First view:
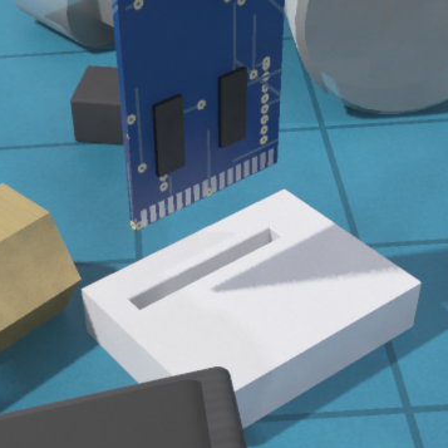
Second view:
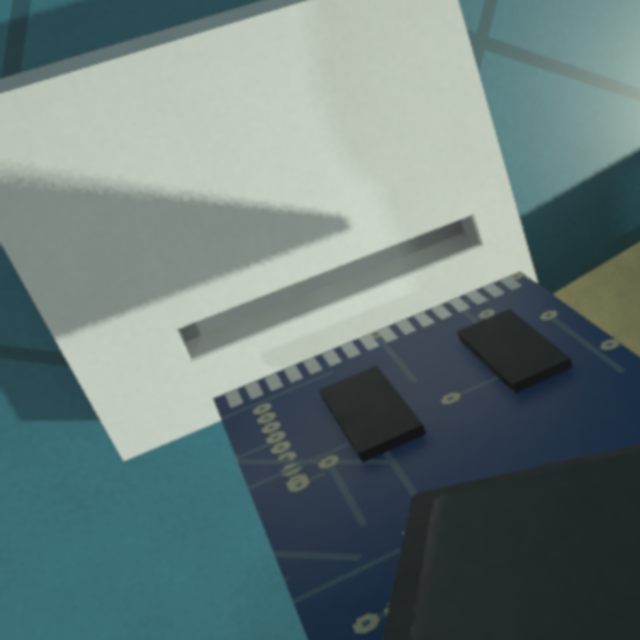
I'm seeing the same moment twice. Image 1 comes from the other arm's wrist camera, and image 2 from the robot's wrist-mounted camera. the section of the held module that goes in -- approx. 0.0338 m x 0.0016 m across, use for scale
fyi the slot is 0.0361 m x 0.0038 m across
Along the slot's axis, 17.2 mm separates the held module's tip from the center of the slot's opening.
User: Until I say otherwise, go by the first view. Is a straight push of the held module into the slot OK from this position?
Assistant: Yes. It's lined up and straight, so push it straight in.

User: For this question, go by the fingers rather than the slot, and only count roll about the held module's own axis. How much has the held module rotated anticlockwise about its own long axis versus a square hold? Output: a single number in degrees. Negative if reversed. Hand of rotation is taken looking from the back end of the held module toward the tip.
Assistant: -1
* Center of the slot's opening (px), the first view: [207, 266]
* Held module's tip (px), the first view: [206, 194]
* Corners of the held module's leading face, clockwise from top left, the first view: [130, 227], [272, 159], [277, 163], [135, 231]
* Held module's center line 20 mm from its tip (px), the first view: [205, 100]
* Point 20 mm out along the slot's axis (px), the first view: [206, 183]
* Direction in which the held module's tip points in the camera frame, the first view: [0.05, 0.70, 0.71]
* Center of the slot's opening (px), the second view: [336, 285]
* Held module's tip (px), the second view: [375, 337]
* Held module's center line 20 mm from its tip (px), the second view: [438, 412]
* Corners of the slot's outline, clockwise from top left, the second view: [176, 330], [472, 215], [481, 244], [191, 359]
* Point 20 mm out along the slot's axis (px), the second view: [384, 342]
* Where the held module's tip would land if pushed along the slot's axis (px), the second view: [335, 289]
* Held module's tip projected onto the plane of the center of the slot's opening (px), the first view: [207, 264]

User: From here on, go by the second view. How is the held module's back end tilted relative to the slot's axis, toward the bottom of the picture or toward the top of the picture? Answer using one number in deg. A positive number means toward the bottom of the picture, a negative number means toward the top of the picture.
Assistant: 0
